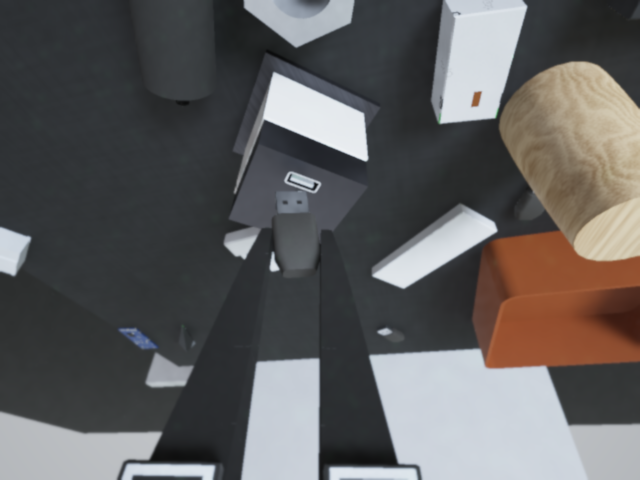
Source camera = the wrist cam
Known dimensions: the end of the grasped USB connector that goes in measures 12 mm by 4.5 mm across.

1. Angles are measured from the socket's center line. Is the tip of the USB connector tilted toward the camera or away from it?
toward
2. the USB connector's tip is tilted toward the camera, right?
yes
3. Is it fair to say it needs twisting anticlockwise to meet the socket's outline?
No
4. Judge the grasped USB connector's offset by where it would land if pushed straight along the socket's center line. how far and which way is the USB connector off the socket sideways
4.3 mm left
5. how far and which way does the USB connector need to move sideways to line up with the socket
4.3 mm right
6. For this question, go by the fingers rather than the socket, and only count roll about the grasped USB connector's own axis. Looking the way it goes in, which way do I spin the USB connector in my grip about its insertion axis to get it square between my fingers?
Counterclockwise
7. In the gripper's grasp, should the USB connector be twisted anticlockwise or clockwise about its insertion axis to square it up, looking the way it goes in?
Anticlockwise
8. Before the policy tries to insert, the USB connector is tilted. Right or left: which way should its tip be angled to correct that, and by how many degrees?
Right, 10 degrees
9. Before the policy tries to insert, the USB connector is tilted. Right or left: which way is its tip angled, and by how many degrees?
Left, 10 degrees
